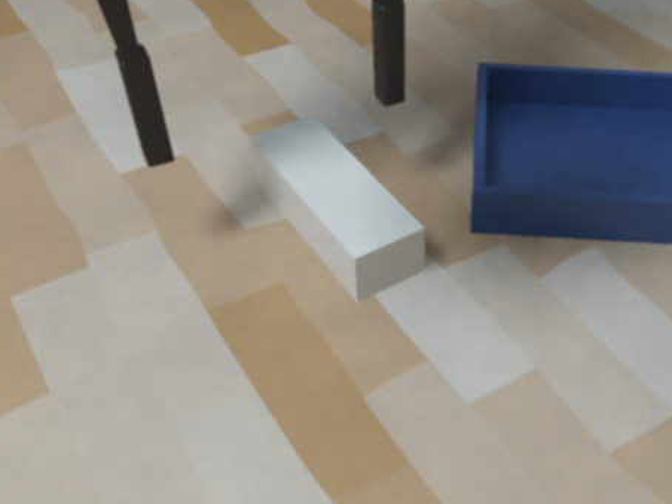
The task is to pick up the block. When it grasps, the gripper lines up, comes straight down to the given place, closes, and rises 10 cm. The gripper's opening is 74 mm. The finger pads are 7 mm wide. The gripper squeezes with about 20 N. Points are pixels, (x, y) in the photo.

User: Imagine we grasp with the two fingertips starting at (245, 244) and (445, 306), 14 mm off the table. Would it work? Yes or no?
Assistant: No
